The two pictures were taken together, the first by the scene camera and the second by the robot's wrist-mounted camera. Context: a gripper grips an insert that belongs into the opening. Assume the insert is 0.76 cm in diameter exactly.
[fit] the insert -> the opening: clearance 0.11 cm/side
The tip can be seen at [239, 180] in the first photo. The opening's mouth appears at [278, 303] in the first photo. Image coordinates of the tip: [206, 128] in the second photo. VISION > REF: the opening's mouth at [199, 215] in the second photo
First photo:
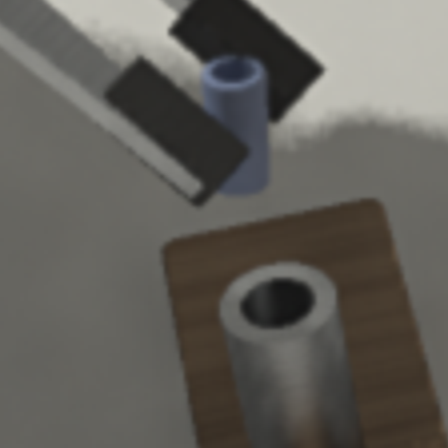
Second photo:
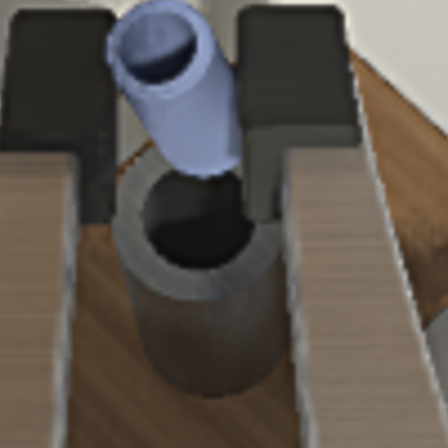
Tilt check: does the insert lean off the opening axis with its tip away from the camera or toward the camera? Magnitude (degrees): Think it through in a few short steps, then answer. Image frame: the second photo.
Tip at [206, 128]
10 mm back along its center line: [176, 78]
If it were straight, that would be at [201, 78]
The difference has a component of 3.2 px away from the camera
At about 13.16 px/mm, that's 3.2 / 13.16 = 0.2 mm
Its tail end leans asin(0.2 / 10) = 1° that way, so its tip points toward the camera
So: toward, 1 degree

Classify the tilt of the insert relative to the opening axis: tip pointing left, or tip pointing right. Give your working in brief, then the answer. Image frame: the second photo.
Tip at [206, 128]
10 mm back along its center line: [176, 78]
If it were straight, that would be at [201, 78]
The difference has a component of 24.0 px left
At about 14.2 px/mm, that's 24.0 / 14.2 = 1.7 mm
Its tail end leans asin(1.7 / 10) = 10° that way, so its tip points right
So: right

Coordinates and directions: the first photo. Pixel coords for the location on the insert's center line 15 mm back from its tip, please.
[233, 77]

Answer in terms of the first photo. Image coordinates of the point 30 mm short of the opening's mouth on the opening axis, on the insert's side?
[241, 128]

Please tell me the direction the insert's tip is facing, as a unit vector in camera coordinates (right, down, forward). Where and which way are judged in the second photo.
[0.22, 0.38, 0.90]

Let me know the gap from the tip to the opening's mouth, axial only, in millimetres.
22.5 mm

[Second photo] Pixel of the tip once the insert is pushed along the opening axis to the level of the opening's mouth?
[217, 221]

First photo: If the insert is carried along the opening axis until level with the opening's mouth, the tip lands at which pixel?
[267, 309]
